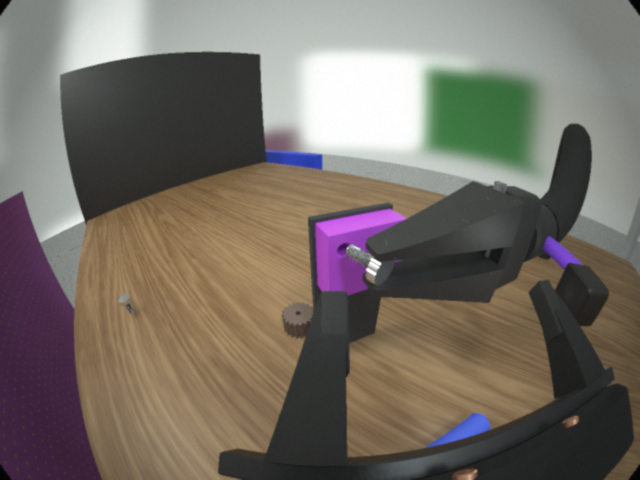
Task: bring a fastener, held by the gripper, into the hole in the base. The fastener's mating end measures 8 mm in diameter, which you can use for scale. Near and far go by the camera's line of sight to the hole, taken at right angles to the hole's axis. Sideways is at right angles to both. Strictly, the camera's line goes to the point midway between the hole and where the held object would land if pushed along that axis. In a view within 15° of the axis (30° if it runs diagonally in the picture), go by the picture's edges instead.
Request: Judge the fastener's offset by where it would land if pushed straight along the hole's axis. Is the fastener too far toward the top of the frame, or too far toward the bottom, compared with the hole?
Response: Too far toward the top
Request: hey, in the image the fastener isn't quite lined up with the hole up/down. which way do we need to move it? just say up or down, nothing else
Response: down
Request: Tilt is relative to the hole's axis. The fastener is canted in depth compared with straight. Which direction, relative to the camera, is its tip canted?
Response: Toward the camera
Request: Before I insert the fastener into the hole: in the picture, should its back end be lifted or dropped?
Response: Dropped
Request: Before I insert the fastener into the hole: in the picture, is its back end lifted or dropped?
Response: Lifted
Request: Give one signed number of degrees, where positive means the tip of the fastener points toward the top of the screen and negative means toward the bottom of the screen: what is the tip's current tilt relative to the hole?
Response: -12
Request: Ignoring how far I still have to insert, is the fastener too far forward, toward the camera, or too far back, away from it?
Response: It's too far forward.
